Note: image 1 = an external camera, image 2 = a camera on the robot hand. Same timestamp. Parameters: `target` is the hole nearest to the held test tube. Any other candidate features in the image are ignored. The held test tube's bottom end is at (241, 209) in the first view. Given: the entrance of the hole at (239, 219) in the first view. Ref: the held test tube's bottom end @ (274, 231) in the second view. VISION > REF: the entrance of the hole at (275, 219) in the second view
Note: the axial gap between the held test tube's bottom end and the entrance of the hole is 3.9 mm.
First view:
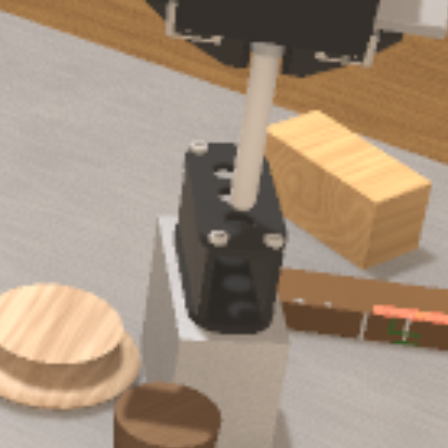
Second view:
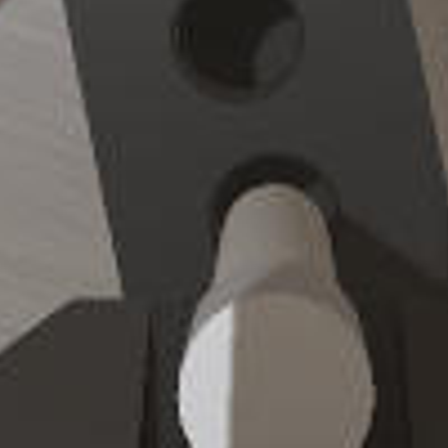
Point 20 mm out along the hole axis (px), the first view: (248, 167)

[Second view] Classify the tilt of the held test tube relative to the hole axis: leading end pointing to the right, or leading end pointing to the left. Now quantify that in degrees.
0°
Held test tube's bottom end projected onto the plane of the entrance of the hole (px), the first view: (239, 219)
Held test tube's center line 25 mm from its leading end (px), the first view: (252, 139)
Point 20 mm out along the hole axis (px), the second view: (274, 283)
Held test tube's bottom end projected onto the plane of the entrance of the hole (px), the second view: (274, 220)

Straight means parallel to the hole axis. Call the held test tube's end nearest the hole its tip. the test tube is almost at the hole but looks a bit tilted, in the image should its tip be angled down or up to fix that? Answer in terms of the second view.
its tip should be angled up.

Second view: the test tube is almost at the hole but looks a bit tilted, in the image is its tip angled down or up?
its tip is angled down.
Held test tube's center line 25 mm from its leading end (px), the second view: (275, 275)
